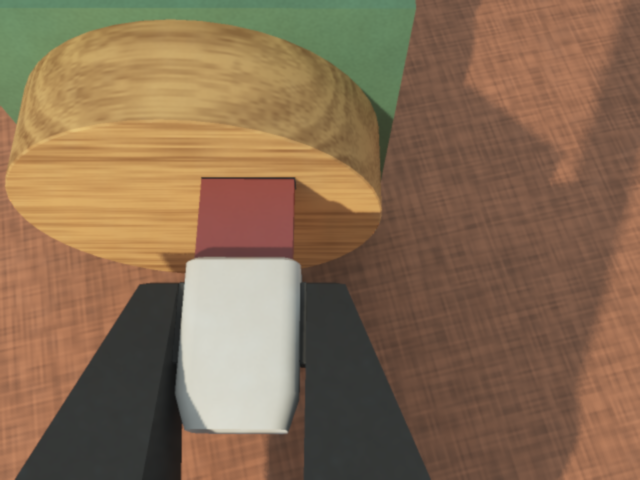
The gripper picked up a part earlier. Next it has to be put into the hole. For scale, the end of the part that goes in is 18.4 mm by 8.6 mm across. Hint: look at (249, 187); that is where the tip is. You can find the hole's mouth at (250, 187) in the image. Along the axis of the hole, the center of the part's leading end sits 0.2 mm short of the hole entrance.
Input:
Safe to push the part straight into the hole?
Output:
Yes. It's lined up and straight, so slide it straight in.
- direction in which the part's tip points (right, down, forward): [0.00, -0.93, 0.37]
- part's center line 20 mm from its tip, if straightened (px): (245, 280)
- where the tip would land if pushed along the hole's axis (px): (250, 187)
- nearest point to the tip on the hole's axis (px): (250, 187)
